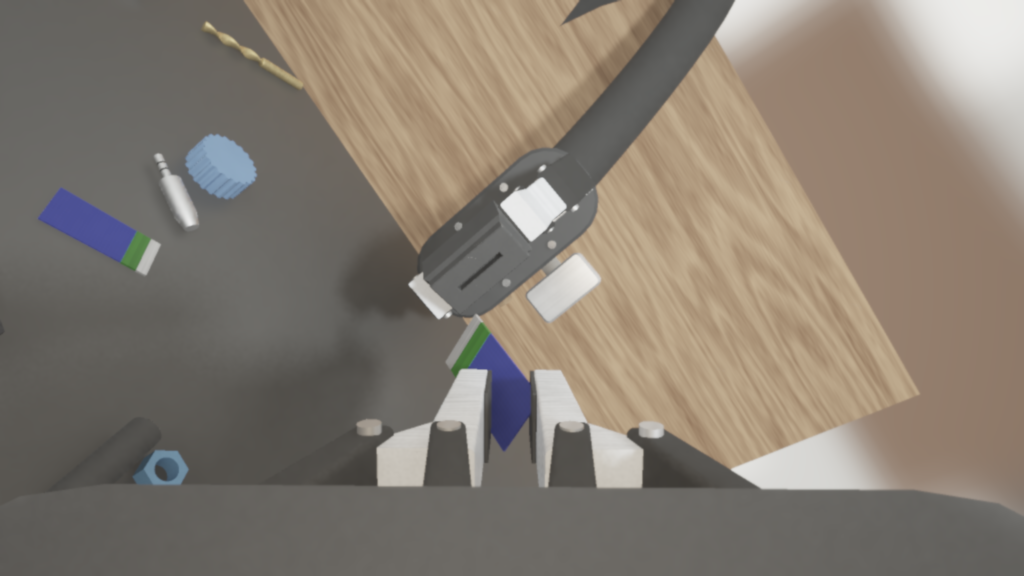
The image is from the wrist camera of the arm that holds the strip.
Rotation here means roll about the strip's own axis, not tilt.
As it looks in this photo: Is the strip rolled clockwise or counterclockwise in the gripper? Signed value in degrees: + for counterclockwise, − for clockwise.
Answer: -36

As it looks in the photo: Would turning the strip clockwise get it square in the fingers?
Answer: No
